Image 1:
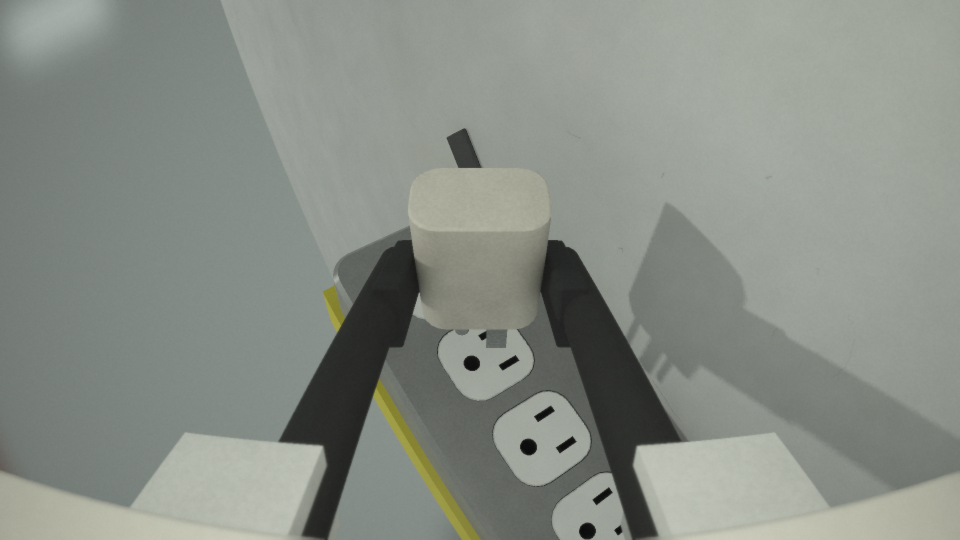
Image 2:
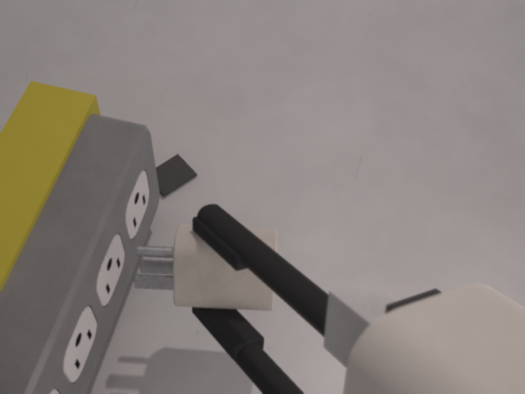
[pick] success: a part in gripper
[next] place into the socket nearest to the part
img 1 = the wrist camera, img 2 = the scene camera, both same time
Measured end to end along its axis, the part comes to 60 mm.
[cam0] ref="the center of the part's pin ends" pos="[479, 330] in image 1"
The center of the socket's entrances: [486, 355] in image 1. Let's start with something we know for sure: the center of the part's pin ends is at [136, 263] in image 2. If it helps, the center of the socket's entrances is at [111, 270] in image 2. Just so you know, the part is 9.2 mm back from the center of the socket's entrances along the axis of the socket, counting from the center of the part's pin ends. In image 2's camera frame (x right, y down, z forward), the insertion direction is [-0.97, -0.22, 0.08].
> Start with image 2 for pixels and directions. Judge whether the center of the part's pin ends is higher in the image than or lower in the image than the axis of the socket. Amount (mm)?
5.6 mm higher
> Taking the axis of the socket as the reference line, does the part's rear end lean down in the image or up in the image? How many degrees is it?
11° up
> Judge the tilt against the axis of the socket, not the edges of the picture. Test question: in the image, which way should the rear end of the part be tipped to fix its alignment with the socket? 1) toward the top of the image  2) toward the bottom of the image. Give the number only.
2
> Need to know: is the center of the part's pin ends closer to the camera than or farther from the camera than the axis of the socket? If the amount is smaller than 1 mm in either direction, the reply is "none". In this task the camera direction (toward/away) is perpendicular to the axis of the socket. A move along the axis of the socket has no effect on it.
farther
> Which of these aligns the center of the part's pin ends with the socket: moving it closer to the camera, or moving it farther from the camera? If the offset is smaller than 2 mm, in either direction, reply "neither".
closer
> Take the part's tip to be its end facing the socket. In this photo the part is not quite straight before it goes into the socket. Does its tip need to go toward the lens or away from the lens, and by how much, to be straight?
Away from the lens, 3°
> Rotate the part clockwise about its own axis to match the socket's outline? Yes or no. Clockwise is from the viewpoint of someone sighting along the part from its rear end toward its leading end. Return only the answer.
no
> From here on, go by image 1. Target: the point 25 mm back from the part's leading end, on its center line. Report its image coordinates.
[479, 283]
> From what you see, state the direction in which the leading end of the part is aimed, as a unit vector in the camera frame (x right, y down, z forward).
[0.00, 0.63, 0.78]
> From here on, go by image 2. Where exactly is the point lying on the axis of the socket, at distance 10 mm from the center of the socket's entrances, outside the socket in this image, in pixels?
[133, 276]
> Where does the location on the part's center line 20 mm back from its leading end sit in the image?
[183, 265]
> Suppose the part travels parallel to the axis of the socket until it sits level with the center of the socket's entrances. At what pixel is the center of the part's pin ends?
[116, 258]
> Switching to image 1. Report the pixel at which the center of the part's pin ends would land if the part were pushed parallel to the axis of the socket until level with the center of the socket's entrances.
[476, 340]
